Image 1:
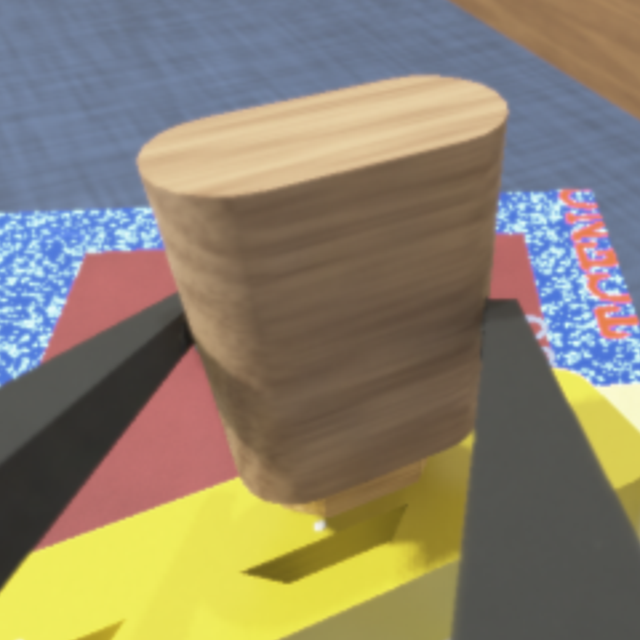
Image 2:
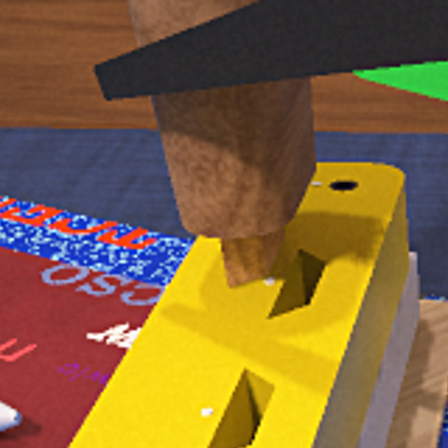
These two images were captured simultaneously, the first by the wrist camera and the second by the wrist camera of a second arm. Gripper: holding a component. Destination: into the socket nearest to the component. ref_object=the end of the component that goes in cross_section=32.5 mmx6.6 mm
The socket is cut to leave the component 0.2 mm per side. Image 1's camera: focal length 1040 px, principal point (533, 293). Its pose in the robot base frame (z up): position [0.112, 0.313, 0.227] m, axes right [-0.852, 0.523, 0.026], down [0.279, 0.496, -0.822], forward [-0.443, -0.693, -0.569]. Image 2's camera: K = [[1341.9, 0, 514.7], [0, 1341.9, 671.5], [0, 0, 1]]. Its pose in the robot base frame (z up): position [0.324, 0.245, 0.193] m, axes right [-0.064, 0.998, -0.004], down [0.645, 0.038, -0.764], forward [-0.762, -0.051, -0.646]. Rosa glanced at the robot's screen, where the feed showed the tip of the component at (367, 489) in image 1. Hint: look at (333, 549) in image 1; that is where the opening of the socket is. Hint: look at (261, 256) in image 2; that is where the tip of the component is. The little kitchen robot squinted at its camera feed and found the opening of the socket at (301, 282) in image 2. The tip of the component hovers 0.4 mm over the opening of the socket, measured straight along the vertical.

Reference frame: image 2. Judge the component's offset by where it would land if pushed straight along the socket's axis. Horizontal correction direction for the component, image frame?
right
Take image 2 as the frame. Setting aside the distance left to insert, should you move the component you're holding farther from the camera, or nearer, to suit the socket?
Nearer
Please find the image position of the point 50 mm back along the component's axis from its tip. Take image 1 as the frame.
(346, 272)
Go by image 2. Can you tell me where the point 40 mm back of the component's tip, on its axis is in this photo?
(231, 50)
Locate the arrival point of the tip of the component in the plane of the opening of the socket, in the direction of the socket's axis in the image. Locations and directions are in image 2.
(261, 258)
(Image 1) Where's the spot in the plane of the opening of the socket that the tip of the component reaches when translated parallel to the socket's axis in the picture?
(367, 491)
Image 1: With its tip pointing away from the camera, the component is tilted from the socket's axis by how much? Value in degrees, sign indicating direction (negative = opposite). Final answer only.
-1
